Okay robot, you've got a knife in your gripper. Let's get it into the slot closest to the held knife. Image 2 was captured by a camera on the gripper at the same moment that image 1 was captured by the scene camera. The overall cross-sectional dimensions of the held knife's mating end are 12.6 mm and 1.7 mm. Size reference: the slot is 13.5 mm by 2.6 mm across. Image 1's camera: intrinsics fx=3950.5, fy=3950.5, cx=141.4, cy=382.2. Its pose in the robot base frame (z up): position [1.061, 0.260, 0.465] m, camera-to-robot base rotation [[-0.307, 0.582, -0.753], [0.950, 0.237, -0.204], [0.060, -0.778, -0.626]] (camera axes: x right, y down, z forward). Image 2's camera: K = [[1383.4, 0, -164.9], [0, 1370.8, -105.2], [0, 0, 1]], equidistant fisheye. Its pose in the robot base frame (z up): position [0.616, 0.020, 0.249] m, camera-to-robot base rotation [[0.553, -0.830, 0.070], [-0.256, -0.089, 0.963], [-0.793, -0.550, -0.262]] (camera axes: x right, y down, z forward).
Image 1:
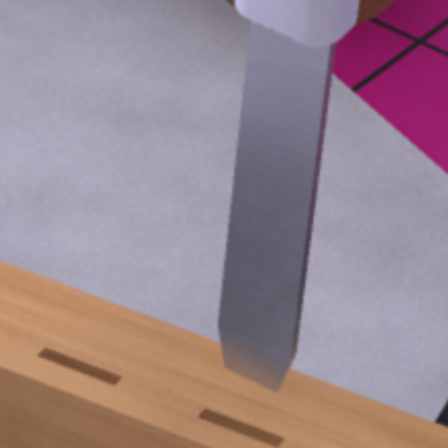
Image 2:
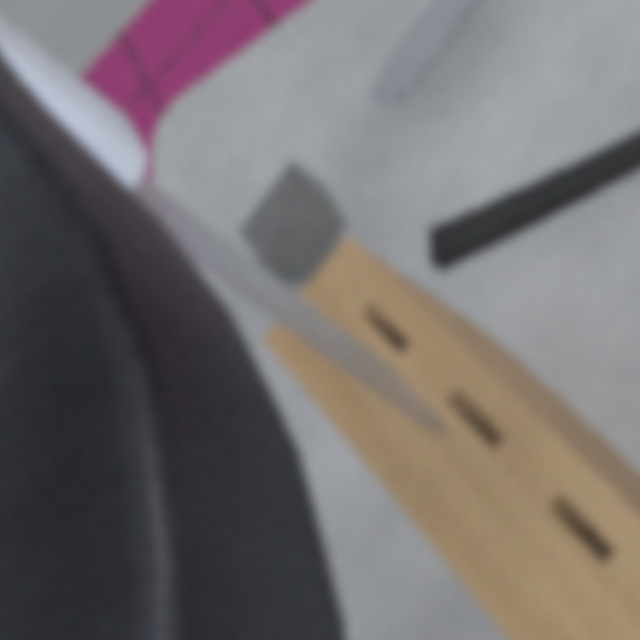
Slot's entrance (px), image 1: (241, 427)
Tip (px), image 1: (252, 378)
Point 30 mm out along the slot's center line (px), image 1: (256, 267)
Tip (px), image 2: (434, 417)
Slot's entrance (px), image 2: (475, 419)
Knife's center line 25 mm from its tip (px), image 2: (330, 339)
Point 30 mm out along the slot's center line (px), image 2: (351, 342)
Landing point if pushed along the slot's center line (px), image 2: (463, 434)
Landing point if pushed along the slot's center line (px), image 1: (248, 417)
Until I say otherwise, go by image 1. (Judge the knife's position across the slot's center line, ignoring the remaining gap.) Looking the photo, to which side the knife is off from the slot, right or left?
Right
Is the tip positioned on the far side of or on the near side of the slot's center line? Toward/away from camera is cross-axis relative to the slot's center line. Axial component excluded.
Far side
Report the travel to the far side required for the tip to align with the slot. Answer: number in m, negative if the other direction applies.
-0.0026
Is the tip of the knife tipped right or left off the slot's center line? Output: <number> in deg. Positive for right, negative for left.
-1
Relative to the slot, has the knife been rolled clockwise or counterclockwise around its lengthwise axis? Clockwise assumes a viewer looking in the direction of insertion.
Clockwise
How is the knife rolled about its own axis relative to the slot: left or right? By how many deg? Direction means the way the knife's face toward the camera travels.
Left, 5°
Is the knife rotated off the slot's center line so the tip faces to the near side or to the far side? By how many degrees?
Far side, 4°
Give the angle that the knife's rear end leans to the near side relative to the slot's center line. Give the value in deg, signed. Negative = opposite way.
4
